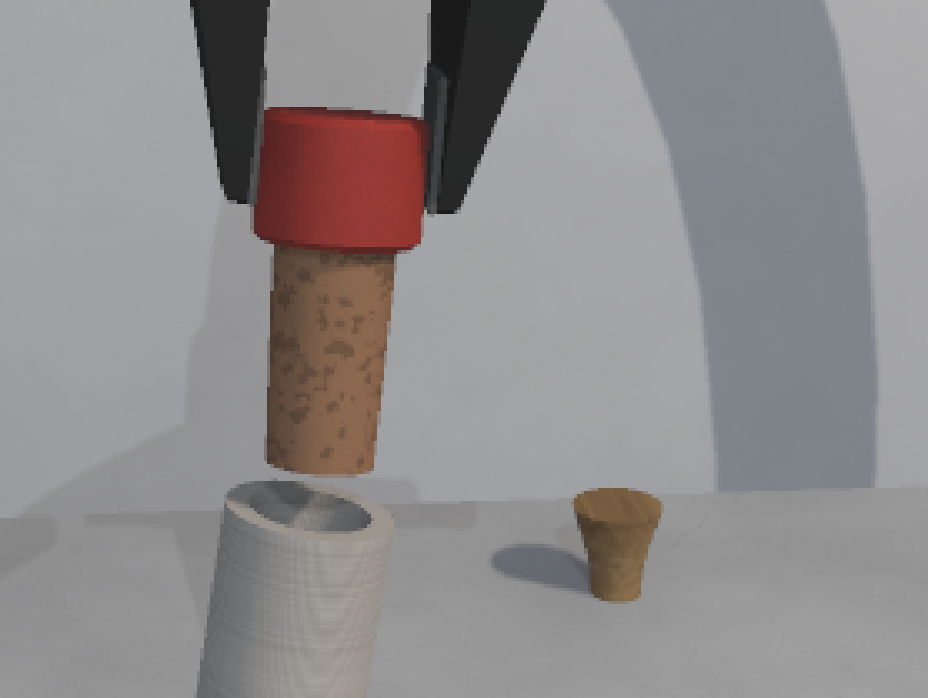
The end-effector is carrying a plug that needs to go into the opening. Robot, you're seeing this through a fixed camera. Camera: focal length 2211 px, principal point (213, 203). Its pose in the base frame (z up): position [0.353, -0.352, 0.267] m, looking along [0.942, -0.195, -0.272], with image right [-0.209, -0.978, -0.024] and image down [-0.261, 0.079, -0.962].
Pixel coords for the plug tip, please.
(319, 463)
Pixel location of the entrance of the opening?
(309, 509)
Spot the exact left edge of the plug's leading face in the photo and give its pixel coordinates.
(265, 458)
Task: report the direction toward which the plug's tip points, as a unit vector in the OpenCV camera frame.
[-0.07, 0.99, 0.11]
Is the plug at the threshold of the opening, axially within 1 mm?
No
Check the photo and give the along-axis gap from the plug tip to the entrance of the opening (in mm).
6.6 mm
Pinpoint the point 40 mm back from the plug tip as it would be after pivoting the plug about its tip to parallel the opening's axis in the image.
(364, 171)
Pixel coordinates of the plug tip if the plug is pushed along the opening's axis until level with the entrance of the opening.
(311, 510)
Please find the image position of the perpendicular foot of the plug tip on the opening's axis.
(317, 463)
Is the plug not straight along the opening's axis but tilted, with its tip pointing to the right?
Yes
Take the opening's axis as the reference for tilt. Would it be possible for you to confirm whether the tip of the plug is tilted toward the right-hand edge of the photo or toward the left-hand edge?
It is tilted toward the right-hand edge.
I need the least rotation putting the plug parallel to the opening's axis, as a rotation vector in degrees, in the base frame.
[3, -6, -1]
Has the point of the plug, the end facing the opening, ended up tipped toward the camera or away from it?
Toward the camera
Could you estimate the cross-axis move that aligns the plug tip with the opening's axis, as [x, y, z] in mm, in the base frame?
[0.0, 0.3, 0.0]
